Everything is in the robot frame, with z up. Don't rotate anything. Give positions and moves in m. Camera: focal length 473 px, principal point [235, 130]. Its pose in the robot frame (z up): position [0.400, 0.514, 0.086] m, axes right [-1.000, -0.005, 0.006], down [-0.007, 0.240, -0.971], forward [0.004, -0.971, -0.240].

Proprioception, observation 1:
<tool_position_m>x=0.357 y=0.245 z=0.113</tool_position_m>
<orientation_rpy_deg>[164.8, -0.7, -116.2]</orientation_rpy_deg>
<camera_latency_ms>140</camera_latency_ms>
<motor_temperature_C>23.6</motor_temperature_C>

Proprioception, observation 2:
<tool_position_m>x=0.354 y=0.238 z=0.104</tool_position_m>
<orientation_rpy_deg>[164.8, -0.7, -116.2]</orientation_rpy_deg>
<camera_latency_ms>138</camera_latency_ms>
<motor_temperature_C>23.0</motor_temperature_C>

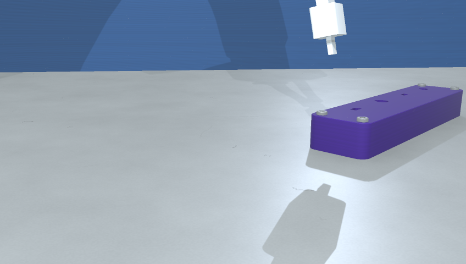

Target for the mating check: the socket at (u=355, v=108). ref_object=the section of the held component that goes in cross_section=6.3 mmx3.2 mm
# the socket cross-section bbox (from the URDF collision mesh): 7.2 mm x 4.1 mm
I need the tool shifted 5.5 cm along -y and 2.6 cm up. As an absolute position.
x=0.354 y=0.183 z=0.130
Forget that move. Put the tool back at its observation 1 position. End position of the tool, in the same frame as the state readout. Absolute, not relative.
x=0.357 y=0.245 z=0.113
